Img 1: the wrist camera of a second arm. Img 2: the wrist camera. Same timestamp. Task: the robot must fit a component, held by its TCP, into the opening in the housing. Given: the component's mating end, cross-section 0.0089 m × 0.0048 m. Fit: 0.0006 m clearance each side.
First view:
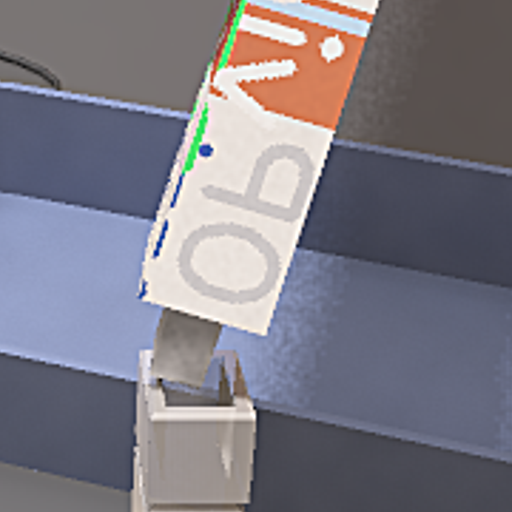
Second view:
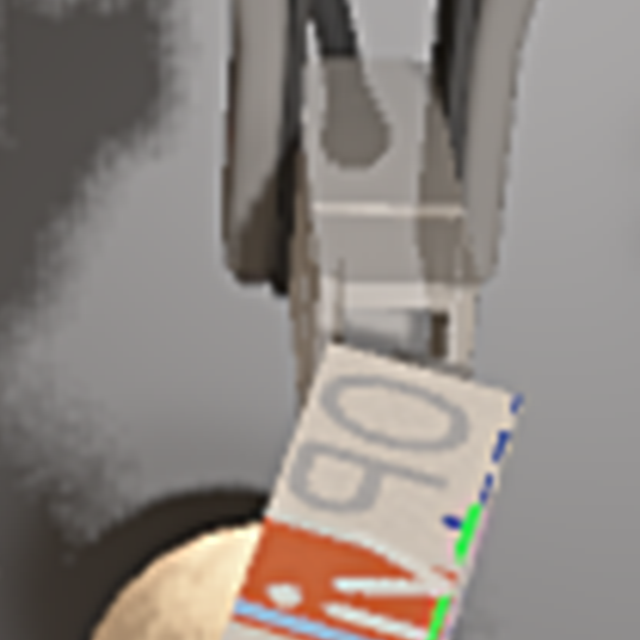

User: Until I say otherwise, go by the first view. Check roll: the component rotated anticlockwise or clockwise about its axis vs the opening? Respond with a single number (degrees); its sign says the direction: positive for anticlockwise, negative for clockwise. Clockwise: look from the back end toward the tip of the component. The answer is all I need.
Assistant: -8
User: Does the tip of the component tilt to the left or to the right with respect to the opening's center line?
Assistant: left
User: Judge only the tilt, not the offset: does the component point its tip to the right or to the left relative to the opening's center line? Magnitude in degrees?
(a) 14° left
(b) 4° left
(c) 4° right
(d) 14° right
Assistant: a
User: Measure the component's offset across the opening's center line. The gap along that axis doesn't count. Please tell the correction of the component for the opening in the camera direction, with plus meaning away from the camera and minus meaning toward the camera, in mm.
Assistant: -1.4 mm
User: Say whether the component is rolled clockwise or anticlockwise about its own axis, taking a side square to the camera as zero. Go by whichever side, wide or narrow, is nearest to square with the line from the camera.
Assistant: anticlockwise
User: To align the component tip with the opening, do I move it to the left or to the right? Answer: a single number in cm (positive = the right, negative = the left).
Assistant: 0.19
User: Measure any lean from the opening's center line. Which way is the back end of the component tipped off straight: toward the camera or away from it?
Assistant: The back end is tipped away from the camera.
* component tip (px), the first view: [176, 363]
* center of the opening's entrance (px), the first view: [195, 380]
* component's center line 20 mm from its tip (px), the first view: [246, 158]
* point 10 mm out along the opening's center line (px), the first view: [202, 278]
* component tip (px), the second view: [417, 417]
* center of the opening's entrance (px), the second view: [390, 386]
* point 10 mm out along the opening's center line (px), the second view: [403, 473]
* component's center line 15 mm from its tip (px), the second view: [370, 549]
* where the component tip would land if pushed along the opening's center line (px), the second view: [416, 410]
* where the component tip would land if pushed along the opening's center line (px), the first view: [175, 372]
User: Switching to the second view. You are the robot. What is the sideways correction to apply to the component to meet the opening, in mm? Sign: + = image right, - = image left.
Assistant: -1.3 mm
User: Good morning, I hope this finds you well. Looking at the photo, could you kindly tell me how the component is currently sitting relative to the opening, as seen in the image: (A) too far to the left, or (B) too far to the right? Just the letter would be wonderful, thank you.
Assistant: B
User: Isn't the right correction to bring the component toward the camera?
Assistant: Yes
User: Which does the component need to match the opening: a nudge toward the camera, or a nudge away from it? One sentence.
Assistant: It needs a nudge toward the camera.
